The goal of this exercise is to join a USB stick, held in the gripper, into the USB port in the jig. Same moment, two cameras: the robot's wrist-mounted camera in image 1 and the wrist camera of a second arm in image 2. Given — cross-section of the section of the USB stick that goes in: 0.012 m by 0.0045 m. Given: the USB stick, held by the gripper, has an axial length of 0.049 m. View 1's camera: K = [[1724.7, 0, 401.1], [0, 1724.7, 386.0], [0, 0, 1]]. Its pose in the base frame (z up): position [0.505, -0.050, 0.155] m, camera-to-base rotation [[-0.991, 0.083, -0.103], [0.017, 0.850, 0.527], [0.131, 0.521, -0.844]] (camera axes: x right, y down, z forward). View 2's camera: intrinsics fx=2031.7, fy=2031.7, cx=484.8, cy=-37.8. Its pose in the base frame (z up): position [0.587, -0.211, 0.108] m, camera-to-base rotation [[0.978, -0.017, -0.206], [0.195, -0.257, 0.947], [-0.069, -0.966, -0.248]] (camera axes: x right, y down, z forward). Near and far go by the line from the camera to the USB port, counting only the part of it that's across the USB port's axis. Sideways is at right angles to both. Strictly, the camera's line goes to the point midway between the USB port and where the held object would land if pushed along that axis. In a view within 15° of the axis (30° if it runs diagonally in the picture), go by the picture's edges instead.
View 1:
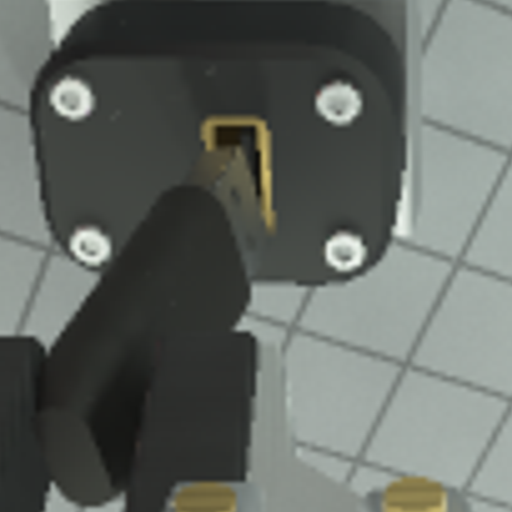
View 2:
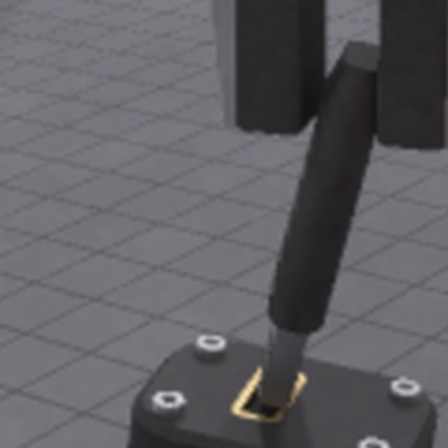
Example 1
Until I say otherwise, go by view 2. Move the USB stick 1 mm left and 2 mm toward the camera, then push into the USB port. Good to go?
No. Tilt the USB stick's tail end 7° left, pivoting on its tip. Turn it 13° clockwise, as seen from its tail end. Then make that move, and guide it straight in.

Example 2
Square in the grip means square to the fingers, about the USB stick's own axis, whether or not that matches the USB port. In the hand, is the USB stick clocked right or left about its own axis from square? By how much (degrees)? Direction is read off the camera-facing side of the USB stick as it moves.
13° right
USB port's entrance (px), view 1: (239, 179)
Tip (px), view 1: (238, 197)
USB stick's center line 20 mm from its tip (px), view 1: (180, 288)
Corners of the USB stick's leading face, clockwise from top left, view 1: (203, 149), (242, 143), (273, 244), (235, 249)
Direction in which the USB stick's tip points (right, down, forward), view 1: [0.21, -0.54, 0.82]
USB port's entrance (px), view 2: (269, 394)
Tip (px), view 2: (275, 384)
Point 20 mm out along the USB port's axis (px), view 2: (286, 259)
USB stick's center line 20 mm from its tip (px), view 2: (310, 254)
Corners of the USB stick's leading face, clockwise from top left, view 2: (262, 359), (293, 366), (288, 410), (255, 403)
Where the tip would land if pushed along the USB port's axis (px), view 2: (274, 387)
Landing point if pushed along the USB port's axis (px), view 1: (239, 195)
